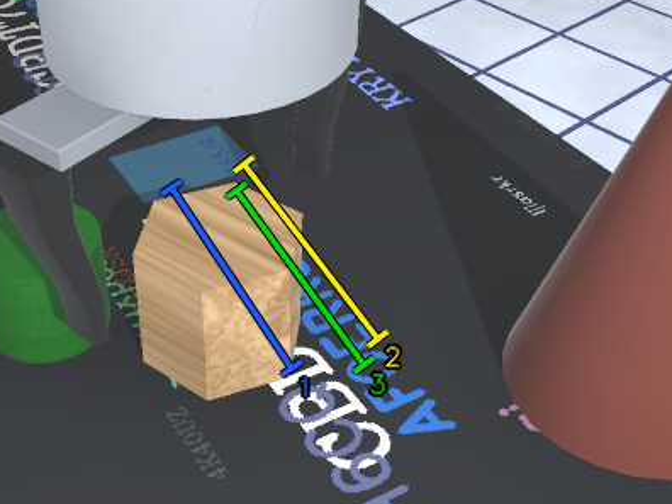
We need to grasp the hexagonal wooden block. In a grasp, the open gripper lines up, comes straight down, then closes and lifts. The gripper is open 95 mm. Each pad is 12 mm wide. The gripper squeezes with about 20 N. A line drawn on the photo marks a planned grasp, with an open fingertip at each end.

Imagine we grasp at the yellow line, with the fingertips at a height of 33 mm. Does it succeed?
No
